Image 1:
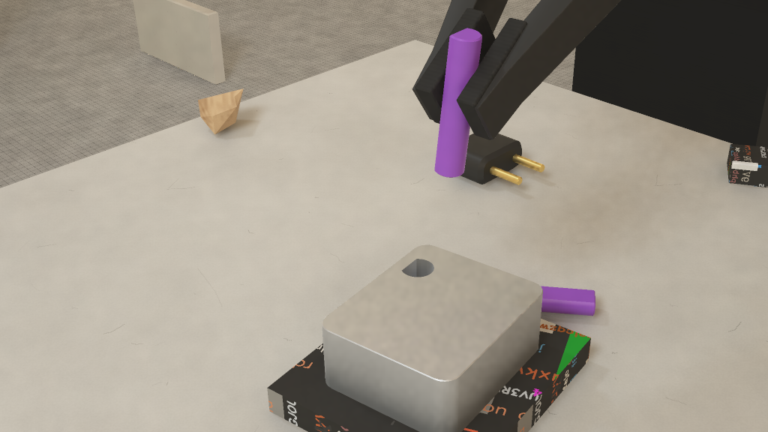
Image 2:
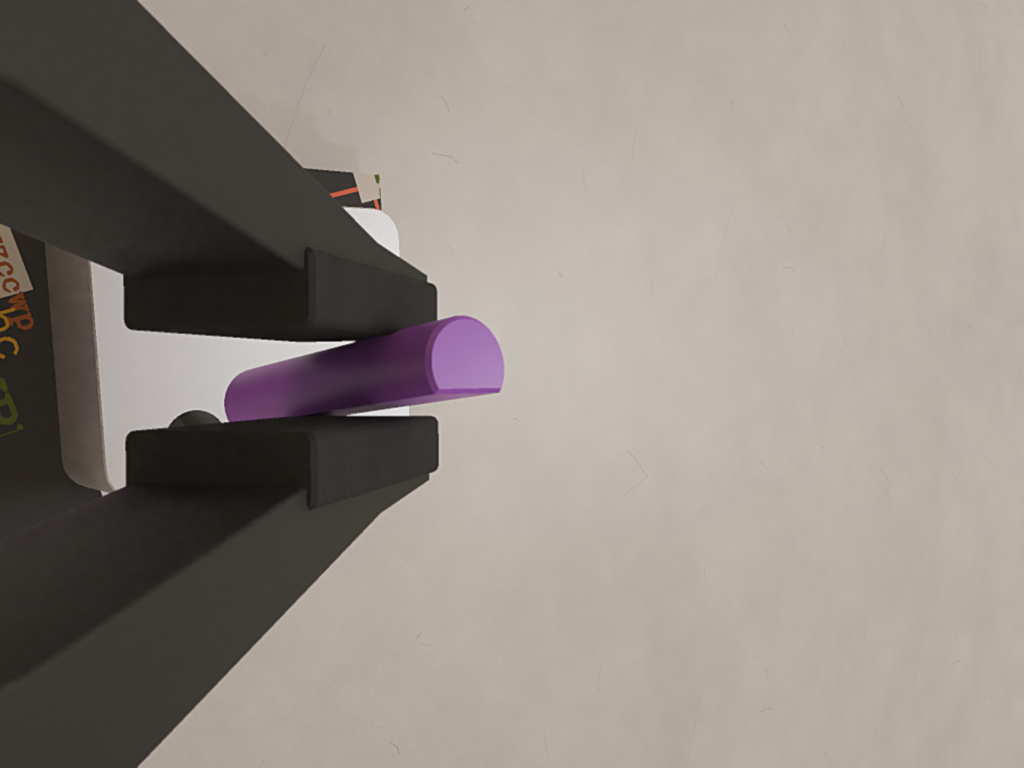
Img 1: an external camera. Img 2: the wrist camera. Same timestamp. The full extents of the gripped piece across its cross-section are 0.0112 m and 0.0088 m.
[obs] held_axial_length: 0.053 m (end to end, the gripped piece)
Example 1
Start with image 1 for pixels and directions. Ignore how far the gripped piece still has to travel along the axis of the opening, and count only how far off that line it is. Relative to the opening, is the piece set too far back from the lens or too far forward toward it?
Too far back from the lens, 1.0 mm.
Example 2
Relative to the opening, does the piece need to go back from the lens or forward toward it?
Forward toward the lens, 1.0 mm.
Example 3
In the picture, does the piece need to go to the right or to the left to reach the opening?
It needs to go to the left.
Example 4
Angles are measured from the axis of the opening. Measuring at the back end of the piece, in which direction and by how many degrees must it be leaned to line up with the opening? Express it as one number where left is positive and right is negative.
+5°
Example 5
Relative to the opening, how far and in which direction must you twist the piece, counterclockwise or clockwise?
Twist it 4° counterclockwise.
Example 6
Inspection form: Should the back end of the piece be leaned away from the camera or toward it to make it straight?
The back end should be leaned 3° away from the camera.
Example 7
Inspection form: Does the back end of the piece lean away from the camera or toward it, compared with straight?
The back end leans 3° toward the camera.
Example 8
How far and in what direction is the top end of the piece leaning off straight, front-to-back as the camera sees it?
3° toward the camera
